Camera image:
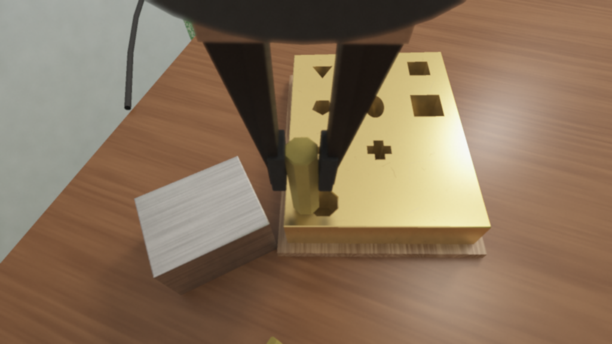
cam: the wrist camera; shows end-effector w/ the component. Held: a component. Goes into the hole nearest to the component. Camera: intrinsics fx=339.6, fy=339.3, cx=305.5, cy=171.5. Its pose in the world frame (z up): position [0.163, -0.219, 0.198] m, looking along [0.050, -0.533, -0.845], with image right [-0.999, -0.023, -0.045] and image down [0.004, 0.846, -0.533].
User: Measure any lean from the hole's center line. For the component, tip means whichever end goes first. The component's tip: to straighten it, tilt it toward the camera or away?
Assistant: Toward, by 2°.
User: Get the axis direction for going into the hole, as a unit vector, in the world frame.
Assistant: [0.00, 0.00, -1.00]
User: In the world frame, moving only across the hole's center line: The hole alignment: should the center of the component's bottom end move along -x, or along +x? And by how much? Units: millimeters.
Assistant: -x, 9.1 mm
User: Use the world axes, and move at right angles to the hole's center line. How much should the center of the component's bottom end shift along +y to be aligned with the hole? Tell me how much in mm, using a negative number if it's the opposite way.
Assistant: -0.6
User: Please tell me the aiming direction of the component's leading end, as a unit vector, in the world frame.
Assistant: [0.00, -0.04, -1.00]
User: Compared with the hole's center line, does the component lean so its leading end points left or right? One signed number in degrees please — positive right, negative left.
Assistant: 0
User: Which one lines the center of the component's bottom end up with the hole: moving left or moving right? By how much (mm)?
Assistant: Right, 9.1 mm
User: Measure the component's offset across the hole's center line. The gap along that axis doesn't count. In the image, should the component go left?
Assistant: No
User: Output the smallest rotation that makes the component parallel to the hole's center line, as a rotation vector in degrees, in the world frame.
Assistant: [2, 0, 0]
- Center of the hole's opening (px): (322, 202)
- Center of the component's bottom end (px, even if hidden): (306, 203)
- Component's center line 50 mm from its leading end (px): (301, 153)
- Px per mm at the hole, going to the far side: 1.6
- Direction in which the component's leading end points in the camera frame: [0.04, 0.50, 0.87]
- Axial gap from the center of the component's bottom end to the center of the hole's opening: 0.4 mm
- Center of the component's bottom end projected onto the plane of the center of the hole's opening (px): (306, 203)
